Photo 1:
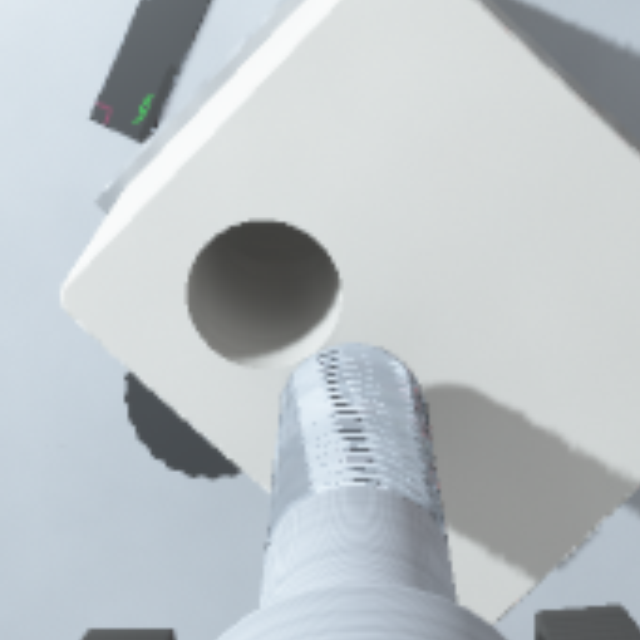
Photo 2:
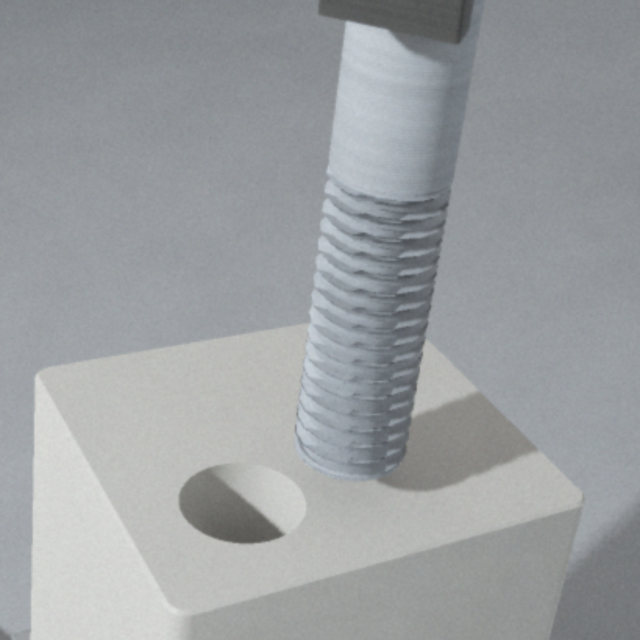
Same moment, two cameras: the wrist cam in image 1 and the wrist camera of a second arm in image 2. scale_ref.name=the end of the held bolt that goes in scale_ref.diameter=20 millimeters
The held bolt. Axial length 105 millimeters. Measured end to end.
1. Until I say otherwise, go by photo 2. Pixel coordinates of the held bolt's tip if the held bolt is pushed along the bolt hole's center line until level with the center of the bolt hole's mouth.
[343, 484]
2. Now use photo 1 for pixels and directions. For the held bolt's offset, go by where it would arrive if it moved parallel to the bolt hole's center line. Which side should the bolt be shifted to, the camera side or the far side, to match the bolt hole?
The camera side, 13.5 mm.
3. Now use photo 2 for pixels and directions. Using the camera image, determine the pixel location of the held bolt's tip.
[349, 448]
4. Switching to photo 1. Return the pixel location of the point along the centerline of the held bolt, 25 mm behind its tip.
[355, 474]
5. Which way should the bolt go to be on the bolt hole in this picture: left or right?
left
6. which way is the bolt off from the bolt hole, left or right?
right
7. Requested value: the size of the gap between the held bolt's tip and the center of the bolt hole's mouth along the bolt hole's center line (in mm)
7.8
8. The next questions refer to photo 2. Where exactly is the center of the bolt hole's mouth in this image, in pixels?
[242, 501]
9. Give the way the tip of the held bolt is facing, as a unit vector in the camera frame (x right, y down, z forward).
[-0.14, 0.87, 0.47]
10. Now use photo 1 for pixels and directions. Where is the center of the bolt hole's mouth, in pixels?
[263, 295]
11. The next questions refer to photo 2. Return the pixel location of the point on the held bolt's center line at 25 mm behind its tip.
[367, 325]
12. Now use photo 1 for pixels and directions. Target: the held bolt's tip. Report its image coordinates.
[353, 409]
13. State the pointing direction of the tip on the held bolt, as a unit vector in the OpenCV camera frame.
[-0.01, -0.03, 1.00]
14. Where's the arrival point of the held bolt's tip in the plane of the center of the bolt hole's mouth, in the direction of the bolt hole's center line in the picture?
[352, 391]
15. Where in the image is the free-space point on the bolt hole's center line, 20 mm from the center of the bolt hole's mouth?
[257, 335]
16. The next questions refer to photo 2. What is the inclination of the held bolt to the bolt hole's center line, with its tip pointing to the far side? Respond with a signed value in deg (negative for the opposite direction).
0
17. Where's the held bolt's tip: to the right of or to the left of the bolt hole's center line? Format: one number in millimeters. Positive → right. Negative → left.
16.8
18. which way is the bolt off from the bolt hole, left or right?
right
